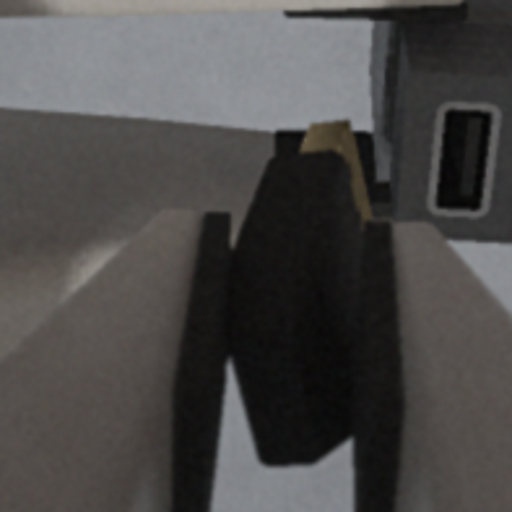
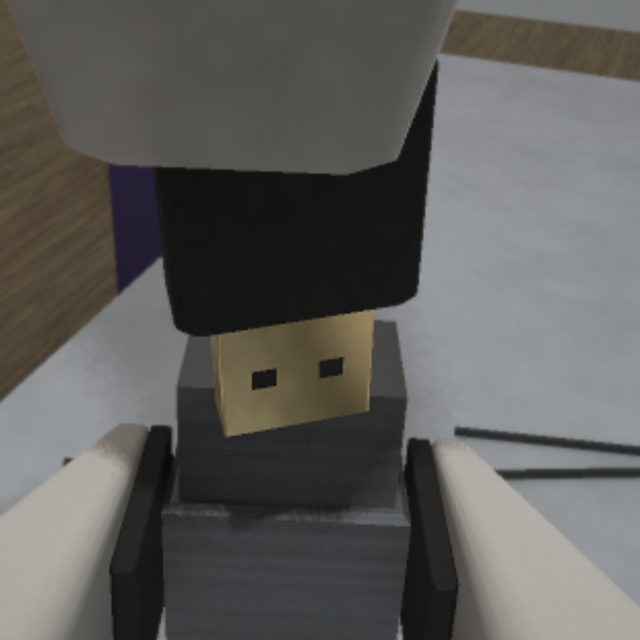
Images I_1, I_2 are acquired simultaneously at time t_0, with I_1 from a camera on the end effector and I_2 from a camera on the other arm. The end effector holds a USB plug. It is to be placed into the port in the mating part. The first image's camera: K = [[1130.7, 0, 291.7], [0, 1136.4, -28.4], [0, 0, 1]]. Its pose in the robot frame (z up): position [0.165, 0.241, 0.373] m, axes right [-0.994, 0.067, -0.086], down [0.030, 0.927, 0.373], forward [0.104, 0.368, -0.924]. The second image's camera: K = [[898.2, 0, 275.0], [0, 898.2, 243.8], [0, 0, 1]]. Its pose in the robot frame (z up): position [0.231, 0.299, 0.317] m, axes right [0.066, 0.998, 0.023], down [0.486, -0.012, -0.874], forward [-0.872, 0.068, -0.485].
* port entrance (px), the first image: [463, 160]
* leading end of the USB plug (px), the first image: [341, 170]
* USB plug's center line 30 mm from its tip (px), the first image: [289, 351]
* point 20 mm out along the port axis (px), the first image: [486, 276]
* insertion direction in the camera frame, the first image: [0.03, -0.38, 0.92]
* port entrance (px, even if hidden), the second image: [293, 351]
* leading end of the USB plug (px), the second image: [291, 406]
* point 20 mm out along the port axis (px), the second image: [302, 158]
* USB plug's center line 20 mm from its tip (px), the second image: [289, 199]
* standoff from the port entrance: 3.3 mm
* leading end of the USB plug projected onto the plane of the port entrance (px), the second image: [289, 438]
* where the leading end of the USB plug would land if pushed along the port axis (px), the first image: [341, 154]

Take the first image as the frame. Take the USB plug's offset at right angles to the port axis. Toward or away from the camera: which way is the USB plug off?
Toward the camera

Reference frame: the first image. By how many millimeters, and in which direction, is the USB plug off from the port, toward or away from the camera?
2.2 mm toward the camera

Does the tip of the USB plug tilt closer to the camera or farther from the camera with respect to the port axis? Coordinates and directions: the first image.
farther

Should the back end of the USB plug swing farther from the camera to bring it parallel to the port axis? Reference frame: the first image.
yes

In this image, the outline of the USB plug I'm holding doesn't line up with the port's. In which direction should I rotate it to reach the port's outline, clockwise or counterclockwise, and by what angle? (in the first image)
Clockwise, 15°.

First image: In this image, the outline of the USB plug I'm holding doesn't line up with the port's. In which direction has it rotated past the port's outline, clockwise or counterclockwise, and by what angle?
Counterclockwise, 15°.

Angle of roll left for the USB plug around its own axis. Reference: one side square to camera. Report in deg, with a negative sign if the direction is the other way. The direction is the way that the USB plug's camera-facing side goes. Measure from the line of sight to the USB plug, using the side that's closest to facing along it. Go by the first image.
26

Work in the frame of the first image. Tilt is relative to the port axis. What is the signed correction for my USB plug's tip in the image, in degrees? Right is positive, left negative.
-8°

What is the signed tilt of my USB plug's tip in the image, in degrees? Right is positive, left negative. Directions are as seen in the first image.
8°

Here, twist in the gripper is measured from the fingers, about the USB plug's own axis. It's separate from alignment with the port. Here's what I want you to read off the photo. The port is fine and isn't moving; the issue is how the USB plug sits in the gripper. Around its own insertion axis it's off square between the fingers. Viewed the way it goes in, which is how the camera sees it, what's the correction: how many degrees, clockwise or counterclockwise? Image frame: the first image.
15 degrees clockwise

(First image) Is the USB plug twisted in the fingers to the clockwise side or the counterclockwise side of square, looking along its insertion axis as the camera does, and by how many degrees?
the counterclockwise side, 15 degrees

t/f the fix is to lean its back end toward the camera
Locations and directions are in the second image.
false

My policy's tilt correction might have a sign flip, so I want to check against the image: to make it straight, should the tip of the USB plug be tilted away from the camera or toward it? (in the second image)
The tip should be tilted toward the camera.
